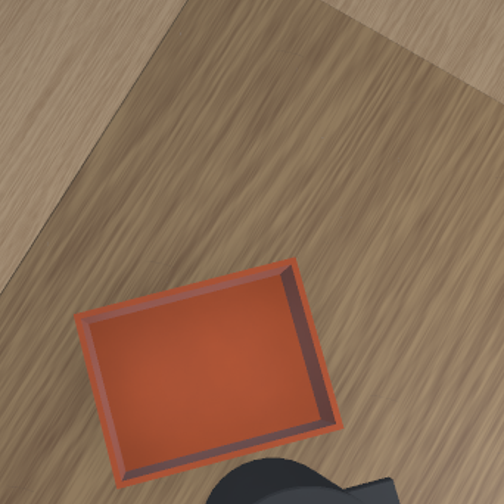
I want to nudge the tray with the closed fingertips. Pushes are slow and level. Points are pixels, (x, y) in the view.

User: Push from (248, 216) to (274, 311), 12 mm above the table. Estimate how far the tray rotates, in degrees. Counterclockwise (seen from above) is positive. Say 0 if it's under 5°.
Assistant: -16
